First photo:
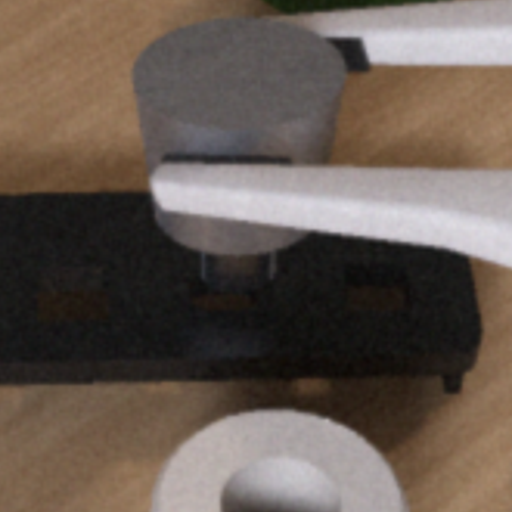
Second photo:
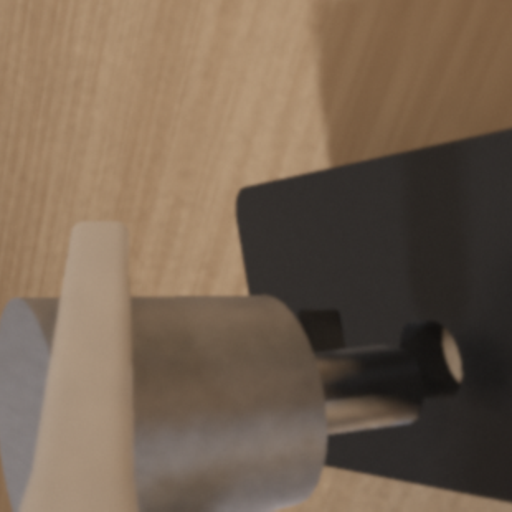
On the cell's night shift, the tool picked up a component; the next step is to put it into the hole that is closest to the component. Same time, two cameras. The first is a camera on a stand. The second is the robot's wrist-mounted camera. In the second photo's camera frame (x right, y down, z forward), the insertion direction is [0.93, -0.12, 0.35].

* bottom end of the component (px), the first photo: (237, 275)
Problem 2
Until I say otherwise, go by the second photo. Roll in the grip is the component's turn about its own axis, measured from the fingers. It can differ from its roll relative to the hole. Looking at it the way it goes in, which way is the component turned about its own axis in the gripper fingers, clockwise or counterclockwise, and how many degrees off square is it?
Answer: 24° counterclockwise
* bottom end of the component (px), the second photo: (398, 382)
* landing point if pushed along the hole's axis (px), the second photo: (439, 374)
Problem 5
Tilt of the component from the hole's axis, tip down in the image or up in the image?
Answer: down
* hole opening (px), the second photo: (429, 359)
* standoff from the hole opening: 5.8 mm
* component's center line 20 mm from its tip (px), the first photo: (238, 190)
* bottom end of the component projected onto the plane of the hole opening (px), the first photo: (235, 296)
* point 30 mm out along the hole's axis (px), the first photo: (234, 171)
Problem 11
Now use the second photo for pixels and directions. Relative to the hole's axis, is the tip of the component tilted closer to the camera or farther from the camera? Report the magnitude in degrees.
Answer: 2 degrees closer
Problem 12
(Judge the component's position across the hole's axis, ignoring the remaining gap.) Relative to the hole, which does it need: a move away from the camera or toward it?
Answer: away
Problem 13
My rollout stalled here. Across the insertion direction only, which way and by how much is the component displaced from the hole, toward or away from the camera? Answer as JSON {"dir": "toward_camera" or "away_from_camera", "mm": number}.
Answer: {"dir": "toward_camera", "mm": 1.5}
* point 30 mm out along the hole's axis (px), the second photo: (206, 406)
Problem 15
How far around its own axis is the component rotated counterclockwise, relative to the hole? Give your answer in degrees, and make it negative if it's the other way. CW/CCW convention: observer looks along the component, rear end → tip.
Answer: -3
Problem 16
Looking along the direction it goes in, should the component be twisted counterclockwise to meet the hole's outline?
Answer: Yes.
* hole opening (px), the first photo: (225, 290)
